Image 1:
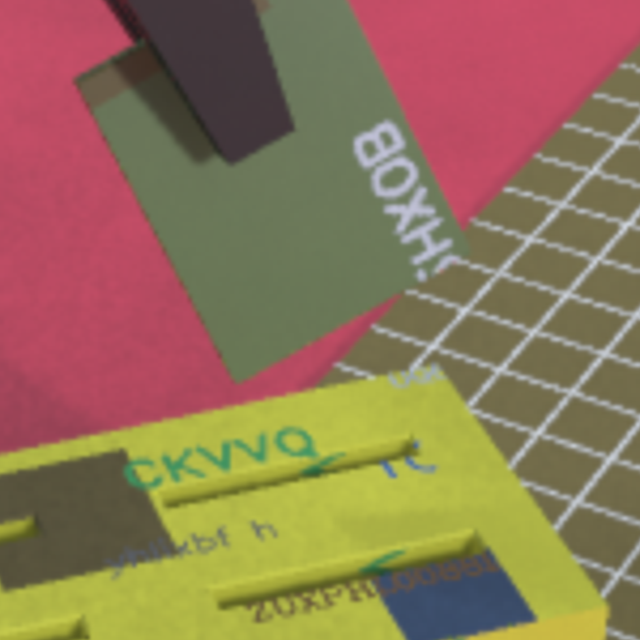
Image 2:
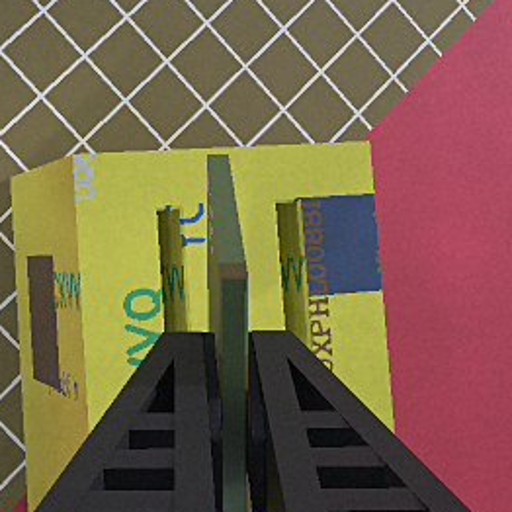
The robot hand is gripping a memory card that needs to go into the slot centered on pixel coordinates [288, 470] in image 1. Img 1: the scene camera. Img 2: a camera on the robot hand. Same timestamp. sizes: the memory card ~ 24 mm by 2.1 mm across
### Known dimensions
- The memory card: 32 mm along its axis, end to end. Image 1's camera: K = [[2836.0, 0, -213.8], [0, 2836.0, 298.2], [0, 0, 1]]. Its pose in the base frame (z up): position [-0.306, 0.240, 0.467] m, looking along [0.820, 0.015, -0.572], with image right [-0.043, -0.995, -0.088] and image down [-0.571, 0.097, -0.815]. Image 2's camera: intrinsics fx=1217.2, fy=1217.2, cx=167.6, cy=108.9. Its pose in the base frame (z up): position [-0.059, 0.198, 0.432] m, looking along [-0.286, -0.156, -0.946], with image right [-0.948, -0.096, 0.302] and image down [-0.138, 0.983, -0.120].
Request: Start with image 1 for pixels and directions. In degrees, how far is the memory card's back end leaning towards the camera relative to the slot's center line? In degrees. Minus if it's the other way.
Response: -10
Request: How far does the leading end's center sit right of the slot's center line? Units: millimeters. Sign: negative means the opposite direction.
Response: 5.3
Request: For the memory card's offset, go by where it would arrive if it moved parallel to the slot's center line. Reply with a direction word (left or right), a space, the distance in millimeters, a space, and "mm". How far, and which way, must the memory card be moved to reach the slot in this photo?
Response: left 5.3 mm
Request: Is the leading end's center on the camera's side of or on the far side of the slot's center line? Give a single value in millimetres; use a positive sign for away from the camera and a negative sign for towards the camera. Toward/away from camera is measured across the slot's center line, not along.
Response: 2.5
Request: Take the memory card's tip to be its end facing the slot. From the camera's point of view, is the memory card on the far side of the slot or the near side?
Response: The far side
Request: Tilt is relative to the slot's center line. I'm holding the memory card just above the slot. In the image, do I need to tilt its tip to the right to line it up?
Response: No
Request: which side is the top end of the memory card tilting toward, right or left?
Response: left
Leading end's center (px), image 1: x=351, y=316
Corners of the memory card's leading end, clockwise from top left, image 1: x=231, y=379, x=464, y=247, x=472, y=253, x=237, y=386
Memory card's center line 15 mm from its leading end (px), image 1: x=279, y=176
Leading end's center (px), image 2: x=217, y=268
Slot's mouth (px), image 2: x=176, y=319
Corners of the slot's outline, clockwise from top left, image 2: x=157, y=210, x=180, y=209, x=195, y=429, x=172, y=432
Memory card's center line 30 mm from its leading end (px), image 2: x=232, y=413
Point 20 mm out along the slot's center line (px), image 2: x=239, y=328
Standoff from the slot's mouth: 15.9 mm
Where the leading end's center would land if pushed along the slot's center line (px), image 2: x=169, y=267
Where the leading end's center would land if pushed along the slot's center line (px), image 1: x=346, y=455
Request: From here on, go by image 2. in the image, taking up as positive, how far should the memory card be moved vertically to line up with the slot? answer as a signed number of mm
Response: -5.7 mm
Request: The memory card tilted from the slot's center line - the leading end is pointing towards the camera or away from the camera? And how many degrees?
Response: Away, 16°
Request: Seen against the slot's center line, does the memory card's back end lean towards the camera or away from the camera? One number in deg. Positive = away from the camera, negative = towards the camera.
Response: -16
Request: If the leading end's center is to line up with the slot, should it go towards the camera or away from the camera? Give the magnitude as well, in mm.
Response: Away, 1.2 mm
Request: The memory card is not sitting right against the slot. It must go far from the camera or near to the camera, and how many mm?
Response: Far from the camera, by 1.2 mm.
